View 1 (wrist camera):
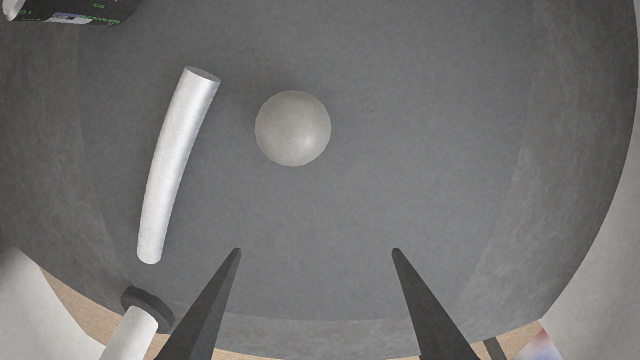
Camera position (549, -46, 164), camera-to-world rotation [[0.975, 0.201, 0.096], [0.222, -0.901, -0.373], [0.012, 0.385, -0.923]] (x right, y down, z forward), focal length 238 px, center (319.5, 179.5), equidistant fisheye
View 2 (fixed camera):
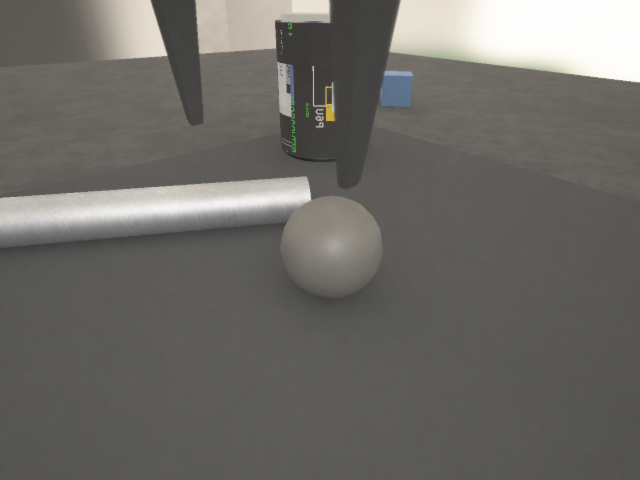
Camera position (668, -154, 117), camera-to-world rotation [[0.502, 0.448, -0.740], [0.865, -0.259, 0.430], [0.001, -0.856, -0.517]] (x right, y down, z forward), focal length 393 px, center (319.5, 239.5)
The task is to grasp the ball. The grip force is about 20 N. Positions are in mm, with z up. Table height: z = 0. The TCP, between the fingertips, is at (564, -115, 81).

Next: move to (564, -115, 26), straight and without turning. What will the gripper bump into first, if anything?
Nothing

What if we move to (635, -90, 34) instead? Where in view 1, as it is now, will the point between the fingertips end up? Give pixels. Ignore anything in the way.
(430, 189)

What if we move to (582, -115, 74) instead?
(351, 249)
